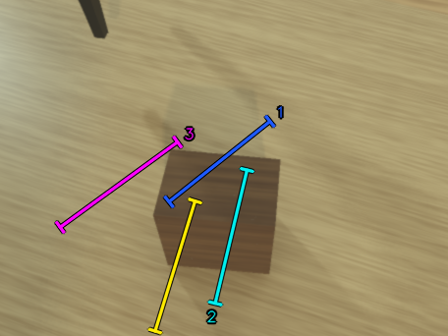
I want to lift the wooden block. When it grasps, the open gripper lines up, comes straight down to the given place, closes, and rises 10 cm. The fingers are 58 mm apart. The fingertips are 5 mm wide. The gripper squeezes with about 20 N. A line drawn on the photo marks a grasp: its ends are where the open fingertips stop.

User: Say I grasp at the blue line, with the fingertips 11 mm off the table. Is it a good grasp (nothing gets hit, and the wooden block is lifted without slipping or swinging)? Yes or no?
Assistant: No
